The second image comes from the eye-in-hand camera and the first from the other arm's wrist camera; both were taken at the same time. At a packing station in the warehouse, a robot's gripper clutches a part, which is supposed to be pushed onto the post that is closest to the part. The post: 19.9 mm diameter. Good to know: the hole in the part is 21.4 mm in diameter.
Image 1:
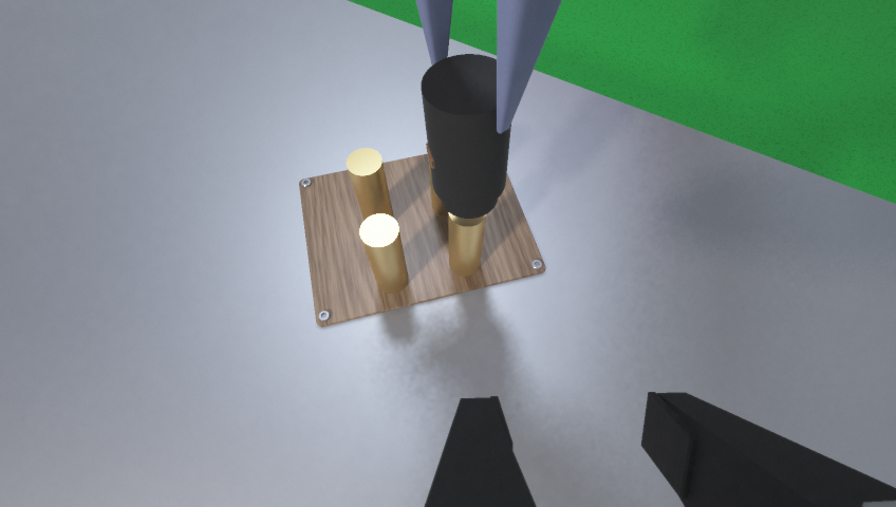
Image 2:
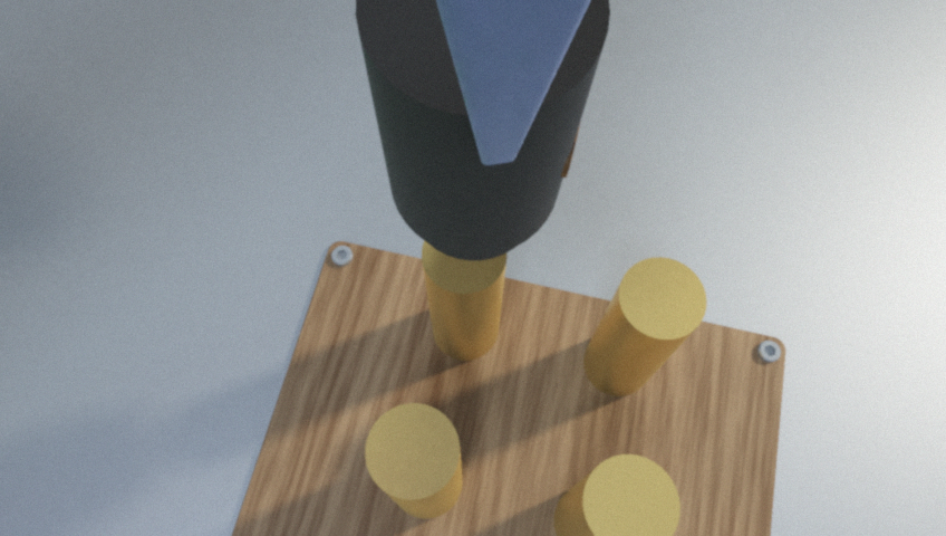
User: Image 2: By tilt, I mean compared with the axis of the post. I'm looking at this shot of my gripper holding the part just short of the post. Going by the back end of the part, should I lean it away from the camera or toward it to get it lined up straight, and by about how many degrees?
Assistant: Away from the camera, 4°
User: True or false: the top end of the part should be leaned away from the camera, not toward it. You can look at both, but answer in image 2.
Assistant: True
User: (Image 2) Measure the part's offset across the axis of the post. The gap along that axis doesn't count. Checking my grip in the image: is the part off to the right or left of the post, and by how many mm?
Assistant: Right, 2.2 mm
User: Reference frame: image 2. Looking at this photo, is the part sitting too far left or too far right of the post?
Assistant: It's sitting too far right.
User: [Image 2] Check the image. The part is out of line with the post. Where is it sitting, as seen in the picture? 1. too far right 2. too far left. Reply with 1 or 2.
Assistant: 1
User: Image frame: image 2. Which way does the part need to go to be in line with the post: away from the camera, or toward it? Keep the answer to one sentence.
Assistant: It needs to go toward the camera.
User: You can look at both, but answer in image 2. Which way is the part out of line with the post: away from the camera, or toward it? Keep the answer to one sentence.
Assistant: It is out of line away from the camera.
